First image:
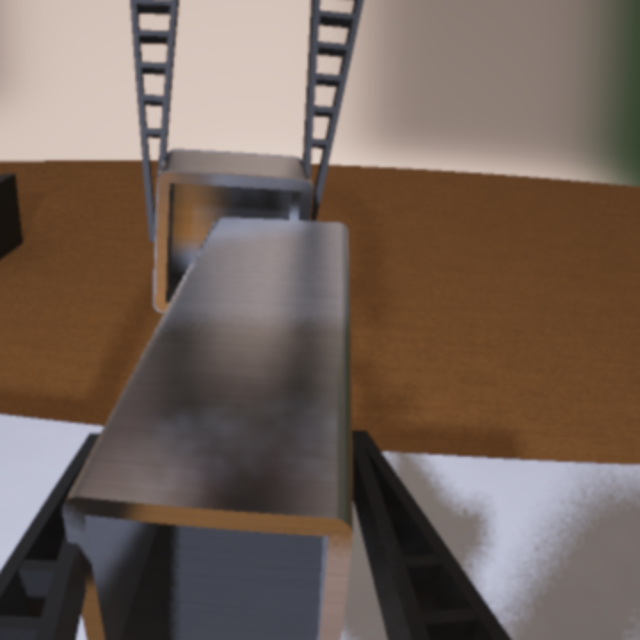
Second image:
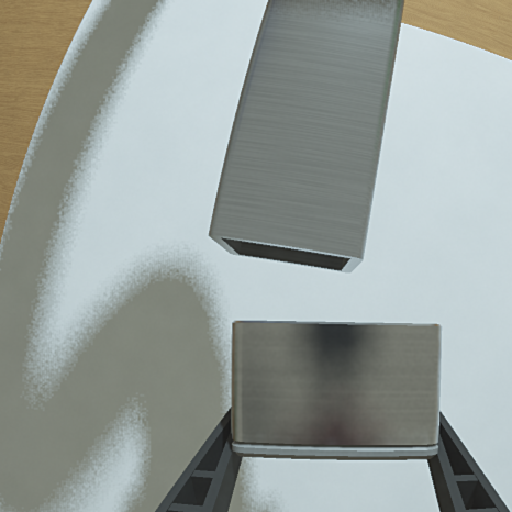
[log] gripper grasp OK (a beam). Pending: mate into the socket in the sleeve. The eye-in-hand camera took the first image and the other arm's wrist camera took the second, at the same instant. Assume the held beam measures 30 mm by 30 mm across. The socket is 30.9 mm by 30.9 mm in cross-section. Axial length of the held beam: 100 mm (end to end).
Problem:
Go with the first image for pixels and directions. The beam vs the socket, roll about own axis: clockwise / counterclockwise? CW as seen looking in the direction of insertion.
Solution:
counterclockwise

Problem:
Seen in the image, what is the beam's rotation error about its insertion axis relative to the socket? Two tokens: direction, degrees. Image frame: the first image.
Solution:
anticlockwise 4

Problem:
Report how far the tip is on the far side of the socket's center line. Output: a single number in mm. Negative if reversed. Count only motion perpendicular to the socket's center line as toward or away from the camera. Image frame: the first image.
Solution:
4.0

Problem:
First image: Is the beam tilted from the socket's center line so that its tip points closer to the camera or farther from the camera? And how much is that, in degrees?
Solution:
3° farther

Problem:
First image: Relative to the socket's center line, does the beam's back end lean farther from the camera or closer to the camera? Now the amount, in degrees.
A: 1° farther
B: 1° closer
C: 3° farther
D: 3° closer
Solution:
D

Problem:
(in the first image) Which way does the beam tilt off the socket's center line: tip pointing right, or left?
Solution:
right

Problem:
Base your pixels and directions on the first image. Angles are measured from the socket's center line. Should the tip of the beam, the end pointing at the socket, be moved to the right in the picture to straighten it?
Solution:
No

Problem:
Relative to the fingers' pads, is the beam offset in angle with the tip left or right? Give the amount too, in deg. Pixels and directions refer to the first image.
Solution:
8° right
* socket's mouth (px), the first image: [231, 248]
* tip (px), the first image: [278, 283]
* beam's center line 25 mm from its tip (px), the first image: [268, 329]
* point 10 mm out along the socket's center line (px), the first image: [231, 263]
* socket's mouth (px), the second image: [336, 323]
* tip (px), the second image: [287, 256]
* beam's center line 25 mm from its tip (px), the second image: [307, 148]
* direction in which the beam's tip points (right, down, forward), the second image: [-0.16, 0.99, 0.00]
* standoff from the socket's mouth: 14.4 mm
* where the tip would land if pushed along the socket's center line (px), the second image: [285, 323]
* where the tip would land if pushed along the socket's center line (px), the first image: [275, 260]

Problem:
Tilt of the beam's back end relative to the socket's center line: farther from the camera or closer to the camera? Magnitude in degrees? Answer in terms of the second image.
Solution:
2° closer

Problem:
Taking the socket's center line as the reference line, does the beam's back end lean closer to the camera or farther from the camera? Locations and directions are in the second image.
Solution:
closer

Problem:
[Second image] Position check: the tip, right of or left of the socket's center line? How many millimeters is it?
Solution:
10.7 mm left

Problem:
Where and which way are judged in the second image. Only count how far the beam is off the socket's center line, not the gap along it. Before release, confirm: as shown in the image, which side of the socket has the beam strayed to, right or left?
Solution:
Left
